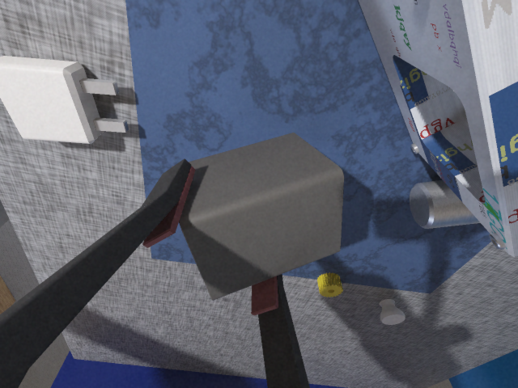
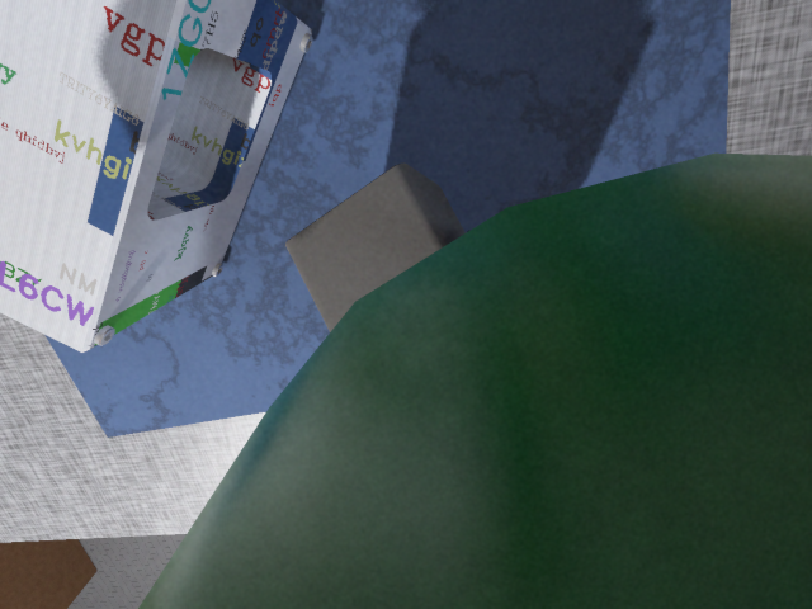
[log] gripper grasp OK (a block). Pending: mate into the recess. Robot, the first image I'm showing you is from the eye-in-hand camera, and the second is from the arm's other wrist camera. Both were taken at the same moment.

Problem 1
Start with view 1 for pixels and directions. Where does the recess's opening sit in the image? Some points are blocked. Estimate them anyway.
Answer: [435, 125]
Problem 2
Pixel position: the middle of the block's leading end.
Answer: [315, 190]
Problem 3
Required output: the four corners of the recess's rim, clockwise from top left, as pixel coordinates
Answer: [389, 51], [461, 94], [487, 210], [422, 142]
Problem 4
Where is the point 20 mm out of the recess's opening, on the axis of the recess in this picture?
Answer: [387, 150]
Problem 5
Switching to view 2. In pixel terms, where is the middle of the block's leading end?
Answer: [369, 213]
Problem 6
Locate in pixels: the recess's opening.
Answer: [216, 140]
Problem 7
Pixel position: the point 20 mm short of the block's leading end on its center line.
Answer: [394, 261]
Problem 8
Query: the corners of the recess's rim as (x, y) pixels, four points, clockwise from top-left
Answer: [196, 43], [275, 73], [228, 199], [143, 224]
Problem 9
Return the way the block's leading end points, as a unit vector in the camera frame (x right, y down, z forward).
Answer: [-0.46, -0.88, 0.06]
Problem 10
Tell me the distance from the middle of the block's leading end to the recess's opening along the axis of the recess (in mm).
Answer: 57 mm
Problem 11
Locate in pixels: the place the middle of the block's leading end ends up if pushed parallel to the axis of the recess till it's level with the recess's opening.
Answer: [224, 129]
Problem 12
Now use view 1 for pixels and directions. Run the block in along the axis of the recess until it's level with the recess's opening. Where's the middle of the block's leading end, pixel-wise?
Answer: [434, 130]
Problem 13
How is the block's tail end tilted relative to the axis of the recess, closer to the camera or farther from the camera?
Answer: Closer
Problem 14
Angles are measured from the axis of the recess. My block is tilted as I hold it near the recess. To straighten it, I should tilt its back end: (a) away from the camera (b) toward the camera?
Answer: a
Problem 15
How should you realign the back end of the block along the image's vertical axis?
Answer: Tilt it down
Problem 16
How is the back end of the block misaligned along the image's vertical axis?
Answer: Tilted up
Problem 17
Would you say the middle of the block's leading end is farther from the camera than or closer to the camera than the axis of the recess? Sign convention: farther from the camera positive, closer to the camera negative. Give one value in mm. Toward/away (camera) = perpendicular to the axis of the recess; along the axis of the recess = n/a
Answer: 5
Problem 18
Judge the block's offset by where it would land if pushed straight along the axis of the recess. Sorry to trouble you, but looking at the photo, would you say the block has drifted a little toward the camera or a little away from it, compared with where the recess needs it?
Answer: away
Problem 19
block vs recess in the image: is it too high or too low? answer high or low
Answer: low
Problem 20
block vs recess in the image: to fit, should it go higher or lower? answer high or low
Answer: high
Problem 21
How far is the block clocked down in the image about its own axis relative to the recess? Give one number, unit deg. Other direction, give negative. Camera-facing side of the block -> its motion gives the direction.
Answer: 1
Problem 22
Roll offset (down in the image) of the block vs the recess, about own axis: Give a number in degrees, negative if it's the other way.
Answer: 1
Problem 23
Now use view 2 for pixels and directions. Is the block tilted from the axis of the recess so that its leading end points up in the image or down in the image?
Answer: Up
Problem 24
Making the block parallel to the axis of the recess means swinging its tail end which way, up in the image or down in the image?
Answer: Up
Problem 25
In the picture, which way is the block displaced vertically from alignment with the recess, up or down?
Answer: Up
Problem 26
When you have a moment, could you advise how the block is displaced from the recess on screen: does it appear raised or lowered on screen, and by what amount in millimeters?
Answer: Raised, 5 mm
